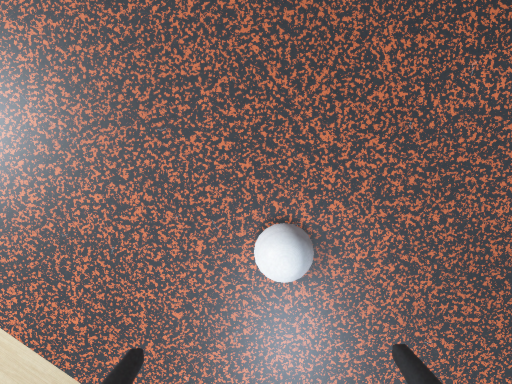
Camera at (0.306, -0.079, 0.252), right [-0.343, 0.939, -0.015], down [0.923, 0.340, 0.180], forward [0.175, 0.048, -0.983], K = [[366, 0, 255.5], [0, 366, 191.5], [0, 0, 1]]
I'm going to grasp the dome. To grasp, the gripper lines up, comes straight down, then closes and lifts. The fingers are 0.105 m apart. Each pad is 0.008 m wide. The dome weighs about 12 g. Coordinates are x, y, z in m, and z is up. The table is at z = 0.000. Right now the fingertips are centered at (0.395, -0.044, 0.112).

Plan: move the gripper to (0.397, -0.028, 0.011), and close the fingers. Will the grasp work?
No.
